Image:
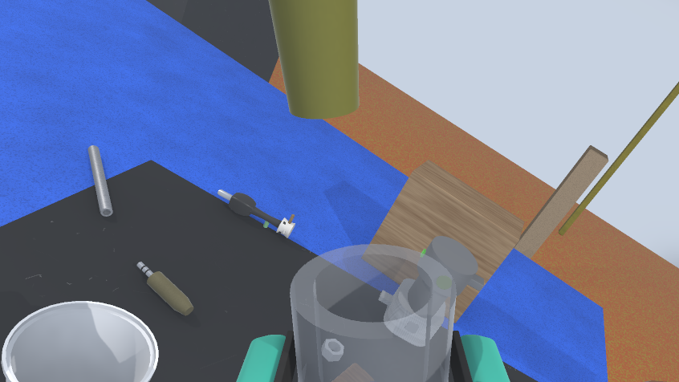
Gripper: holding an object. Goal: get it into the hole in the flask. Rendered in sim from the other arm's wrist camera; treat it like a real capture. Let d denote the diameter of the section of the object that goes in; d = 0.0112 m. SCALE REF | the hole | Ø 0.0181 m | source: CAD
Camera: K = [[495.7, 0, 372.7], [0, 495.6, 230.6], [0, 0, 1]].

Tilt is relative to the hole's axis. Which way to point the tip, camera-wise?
Toward the camera.

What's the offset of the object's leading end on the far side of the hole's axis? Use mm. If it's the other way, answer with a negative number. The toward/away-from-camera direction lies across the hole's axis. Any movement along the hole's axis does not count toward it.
1.7

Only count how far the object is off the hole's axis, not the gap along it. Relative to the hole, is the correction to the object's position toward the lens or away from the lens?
Toward the lens

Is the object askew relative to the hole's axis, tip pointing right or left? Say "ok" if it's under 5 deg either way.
ok

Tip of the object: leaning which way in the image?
Right

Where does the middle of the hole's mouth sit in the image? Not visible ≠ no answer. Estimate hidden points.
(373, 284)

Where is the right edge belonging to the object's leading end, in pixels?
(359, 105)

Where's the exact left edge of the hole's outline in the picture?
(313, 286)

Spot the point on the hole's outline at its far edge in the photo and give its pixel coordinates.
(370, 254)

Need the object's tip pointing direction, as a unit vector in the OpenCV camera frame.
[0.05, 0.85, 0.52]

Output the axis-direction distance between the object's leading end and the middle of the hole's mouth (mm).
26.5

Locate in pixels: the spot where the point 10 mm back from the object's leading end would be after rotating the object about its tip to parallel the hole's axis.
(320, 23)

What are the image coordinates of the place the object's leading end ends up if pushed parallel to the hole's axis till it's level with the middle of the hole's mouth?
(332, 279)

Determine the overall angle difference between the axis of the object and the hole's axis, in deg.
5
